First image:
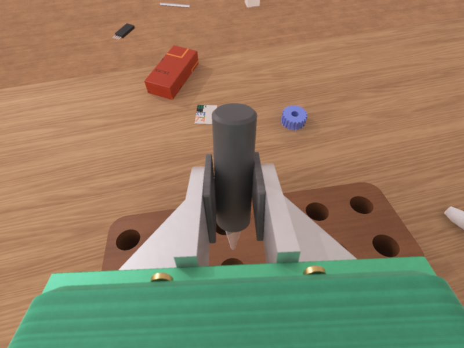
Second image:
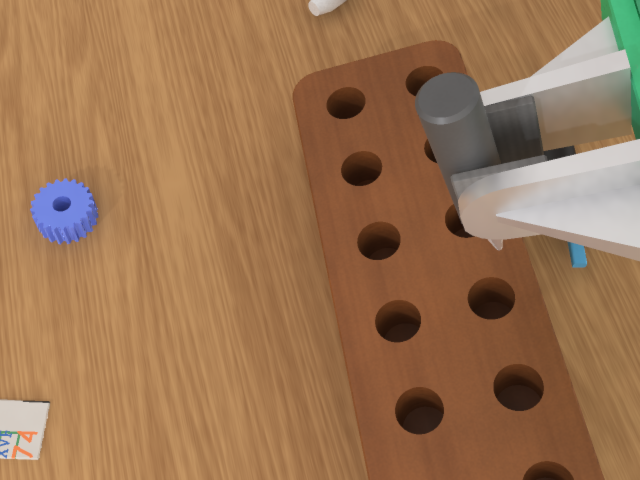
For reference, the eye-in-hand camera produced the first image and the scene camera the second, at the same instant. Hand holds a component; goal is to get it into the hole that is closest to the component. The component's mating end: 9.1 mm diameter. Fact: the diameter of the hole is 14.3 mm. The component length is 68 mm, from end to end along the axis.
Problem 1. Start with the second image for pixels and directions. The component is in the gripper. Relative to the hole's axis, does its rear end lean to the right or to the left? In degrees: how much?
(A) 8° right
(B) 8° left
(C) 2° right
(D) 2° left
B
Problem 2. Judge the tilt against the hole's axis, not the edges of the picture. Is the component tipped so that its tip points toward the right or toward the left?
Its tip points toward the right.
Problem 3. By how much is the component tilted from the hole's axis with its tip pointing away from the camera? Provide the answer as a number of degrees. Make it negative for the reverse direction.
-2
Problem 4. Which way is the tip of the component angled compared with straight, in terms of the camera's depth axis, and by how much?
Toward the camera, 2°
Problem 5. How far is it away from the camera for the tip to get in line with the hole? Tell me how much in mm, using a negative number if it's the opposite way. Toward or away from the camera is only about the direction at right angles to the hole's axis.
-2
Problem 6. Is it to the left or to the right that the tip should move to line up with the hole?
Left
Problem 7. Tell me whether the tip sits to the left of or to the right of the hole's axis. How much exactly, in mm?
3 mm right
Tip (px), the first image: [233, 248]
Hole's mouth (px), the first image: [232, 270]
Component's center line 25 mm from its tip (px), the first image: [233, 209]
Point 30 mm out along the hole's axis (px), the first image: [230, 241]
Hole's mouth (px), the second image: [491, 298]
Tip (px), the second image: [499, 247]
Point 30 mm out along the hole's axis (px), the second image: [487, 252]
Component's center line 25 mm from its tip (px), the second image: [482, 199]
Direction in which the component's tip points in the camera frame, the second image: [0.33, 0.49, 0.81]
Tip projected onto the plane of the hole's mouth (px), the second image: [501, 293]
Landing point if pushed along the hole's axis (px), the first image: [234, 276]
